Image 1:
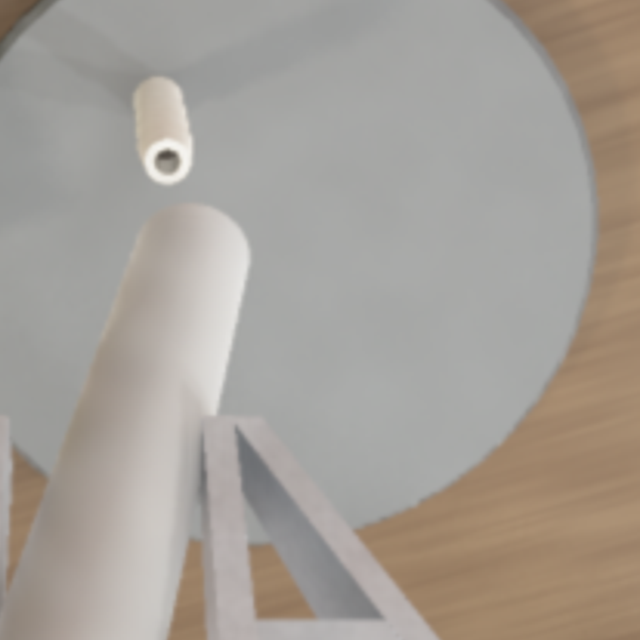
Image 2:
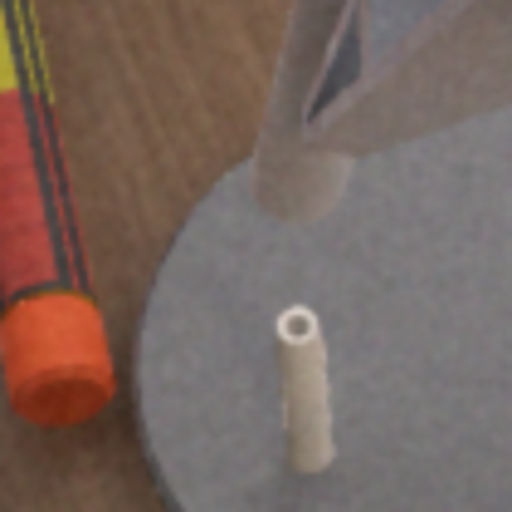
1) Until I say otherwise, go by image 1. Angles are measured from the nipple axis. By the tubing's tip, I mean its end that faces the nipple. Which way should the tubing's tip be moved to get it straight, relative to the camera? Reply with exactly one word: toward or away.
away
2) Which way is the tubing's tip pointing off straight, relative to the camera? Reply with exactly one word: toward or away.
toward
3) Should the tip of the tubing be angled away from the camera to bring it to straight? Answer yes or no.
yes
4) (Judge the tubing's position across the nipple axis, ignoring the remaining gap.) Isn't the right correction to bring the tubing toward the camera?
Yes
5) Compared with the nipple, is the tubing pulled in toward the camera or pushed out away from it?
Pushed out
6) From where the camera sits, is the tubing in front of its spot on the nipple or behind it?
behind
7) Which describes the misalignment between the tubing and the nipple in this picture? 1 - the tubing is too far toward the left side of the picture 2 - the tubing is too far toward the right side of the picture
2
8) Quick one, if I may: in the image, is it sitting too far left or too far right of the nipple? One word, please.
right
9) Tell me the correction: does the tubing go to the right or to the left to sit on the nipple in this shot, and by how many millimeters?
To the left, 0.8 millimeters
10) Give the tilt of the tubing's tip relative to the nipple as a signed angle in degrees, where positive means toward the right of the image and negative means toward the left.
+13°
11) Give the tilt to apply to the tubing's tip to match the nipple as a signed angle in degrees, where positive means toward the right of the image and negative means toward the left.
-13°
